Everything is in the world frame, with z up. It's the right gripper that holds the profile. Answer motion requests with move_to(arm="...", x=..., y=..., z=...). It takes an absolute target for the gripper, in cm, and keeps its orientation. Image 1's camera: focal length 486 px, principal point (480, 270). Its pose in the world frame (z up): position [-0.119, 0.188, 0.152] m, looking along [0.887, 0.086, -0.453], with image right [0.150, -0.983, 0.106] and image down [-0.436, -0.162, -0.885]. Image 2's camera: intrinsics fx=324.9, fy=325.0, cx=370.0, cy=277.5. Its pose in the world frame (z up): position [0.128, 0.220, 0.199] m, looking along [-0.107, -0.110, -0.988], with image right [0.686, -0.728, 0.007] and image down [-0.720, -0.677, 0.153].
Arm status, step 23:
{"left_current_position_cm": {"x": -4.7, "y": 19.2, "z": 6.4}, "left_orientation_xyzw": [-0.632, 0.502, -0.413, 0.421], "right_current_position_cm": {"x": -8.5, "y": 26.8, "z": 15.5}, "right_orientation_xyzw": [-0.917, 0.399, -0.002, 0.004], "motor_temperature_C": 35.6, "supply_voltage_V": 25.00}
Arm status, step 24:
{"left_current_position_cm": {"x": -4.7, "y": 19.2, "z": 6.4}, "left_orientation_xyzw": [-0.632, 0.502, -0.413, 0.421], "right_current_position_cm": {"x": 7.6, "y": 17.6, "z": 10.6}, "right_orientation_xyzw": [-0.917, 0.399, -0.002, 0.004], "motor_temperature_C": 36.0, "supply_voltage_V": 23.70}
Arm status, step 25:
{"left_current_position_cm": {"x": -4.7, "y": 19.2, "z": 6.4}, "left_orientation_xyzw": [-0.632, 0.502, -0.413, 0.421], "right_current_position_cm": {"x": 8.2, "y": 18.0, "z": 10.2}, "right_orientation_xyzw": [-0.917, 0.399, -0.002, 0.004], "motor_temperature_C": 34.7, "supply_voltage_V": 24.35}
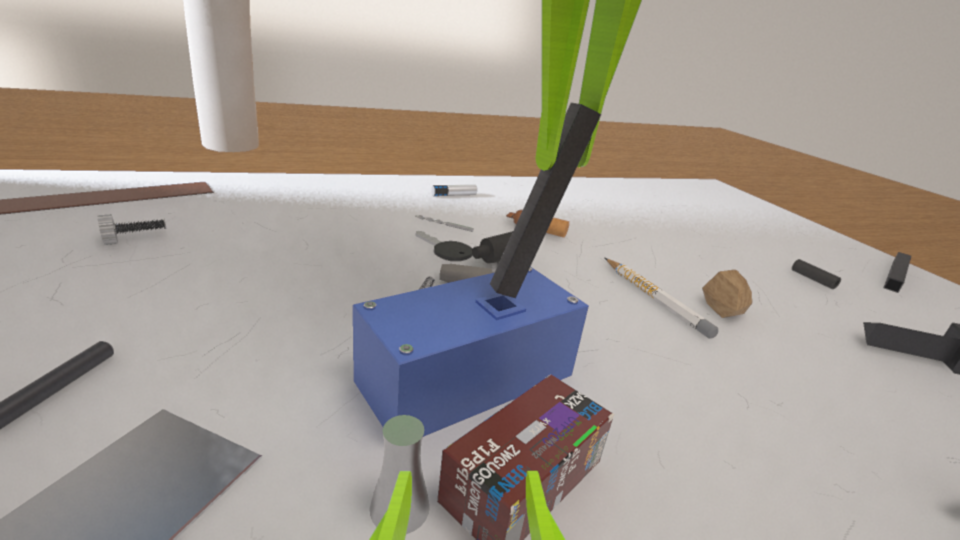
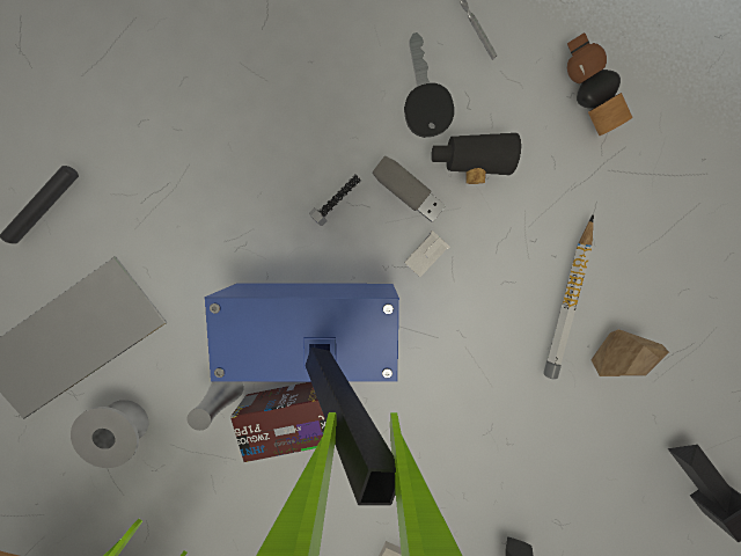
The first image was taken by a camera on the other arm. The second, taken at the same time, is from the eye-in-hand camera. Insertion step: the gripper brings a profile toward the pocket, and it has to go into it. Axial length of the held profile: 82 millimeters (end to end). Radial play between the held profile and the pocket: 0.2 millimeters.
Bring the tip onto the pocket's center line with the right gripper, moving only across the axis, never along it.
move_to(arm="right", x=8.2, y=18.0, z=10.2)
